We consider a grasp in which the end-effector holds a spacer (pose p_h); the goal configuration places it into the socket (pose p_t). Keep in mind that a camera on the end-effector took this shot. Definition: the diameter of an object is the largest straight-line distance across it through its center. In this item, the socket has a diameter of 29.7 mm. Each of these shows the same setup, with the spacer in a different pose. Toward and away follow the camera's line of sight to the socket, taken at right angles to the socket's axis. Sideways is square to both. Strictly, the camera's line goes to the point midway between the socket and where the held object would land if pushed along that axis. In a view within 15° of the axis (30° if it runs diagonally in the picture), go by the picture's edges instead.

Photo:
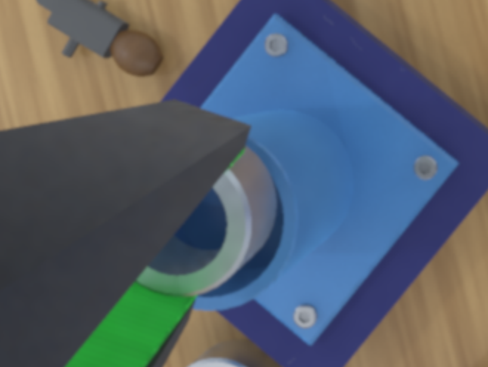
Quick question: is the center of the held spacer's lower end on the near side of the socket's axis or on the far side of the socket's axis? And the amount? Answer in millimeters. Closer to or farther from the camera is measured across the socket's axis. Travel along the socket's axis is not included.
2 mm to the near side
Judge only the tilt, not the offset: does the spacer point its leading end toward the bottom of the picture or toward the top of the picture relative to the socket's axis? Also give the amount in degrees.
3 degrees up

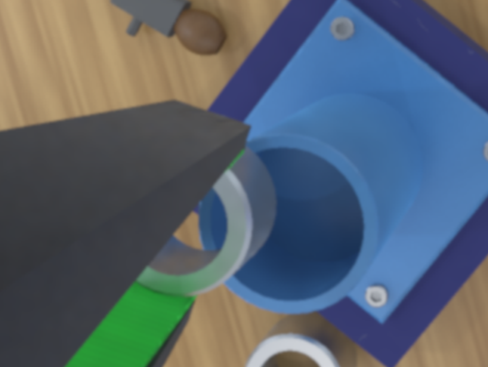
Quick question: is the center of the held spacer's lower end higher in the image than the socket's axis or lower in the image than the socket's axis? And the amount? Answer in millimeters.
5 mm higher
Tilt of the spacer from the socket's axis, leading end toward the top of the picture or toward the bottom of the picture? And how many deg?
2 degrees down
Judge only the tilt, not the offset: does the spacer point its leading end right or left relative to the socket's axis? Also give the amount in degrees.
2 degrees left

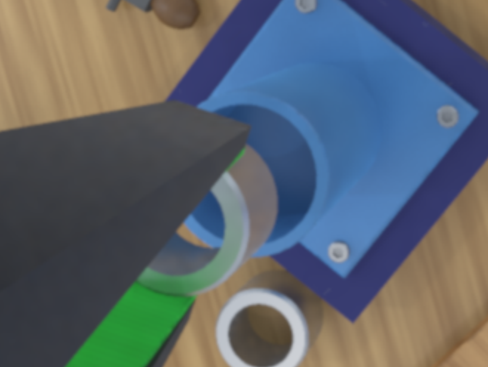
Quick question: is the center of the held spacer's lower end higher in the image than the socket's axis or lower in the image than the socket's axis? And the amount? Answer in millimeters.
0 mm
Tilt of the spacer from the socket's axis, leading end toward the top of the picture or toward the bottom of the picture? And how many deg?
0 degrees
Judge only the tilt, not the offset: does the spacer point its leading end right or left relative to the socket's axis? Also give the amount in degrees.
0 degrees

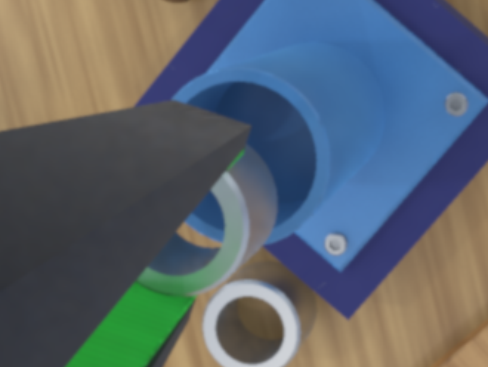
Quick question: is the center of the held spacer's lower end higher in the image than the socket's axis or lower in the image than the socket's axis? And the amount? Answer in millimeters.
7 mm lower
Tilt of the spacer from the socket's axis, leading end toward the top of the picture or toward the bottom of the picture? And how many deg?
0 degrees
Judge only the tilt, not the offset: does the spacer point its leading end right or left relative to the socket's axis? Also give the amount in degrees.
0 degrees
